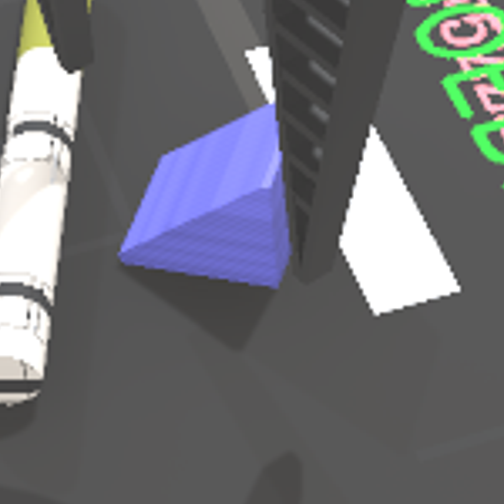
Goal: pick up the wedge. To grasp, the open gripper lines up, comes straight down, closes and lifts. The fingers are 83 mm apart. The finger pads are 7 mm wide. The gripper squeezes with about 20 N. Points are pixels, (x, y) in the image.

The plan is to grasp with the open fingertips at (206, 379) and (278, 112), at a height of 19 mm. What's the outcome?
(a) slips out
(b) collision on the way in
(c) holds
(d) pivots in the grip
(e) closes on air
c
